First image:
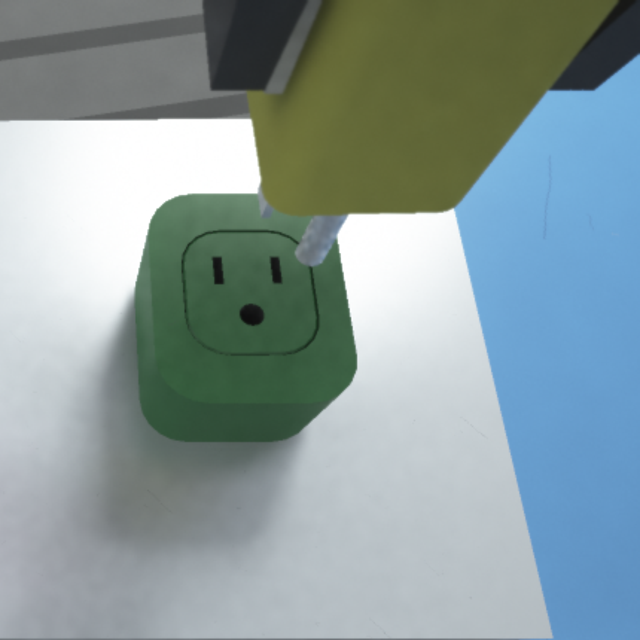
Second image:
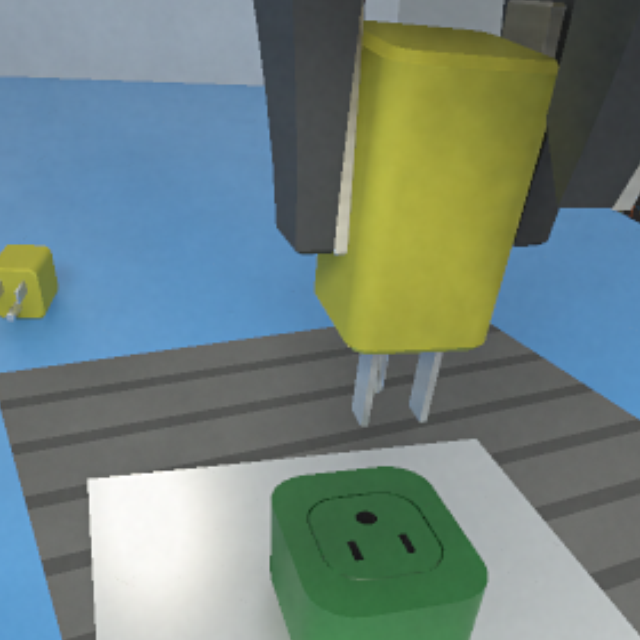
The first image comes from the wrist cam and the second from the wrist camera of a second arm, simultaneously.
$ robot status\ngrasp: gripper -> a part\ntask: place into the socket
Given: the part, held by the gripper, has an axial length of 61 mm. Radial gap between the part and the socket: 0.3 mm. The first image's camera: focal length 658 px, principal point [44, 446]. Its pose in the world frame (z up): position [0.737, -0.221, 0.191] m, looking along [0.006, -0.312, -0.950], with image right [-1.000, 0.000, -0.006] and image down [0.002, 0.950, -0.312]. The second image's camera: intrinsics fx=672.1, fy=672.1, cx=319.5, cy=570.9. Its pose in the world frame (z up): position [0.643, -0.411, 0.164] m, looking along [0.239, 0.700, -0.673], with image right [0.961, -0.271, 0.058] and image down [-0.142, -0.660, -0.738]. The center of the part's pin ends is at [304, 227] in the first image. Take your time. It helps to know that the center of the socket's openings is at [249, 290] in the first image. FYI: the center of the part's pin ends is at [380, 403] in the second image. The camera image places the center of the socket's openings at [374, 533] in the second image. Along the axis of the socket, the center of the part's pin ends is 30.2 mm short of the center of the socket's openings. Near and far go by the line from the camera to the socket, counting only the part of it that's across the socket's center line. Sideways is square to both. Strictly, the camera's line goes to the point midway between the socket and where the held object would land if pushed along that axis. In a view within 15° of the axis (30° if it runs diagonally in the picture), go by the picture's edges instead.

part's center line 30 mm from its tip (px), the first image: [382, 69]
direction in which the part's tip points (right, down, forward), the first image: [0.03, 0.37, 0.93]
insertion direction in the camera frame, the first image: [0.01, 0.31, 0.95]
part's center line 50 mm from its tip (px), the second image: [431, 126]
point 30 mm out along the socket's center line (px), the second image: [390, 419]
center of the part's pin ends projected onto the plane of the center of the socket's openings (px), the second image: [365, 516]
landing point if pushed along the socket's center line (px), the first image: [252, 316]
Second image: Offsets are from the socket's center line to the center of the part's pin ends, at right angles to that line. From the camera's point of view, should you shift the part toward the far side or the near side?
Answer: The near side
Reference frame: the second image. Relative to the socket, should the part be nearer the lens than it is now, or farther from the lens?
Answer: Nearer
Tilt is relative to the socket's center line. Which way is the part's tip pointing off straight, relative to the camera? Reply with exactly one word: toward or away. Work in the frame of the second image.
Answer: away
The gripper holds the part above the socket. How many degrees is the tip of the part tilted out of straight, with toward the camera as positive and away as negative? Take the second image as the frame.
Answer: -2°
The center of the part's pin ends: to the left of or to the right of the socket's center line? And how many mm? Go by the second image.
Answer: left, 3 mm
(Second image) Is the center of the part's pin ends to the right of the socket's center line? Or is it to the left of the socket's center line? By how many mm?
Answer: left, 3 mm
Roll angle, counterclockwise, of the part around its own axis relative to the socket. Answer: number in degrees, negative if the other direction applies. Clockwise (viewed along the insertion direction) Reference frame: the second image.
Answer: 0
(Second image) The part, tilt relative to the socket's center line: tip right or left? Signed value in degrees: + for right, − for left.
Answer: -3
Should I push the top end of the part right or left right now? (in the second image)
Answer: Left
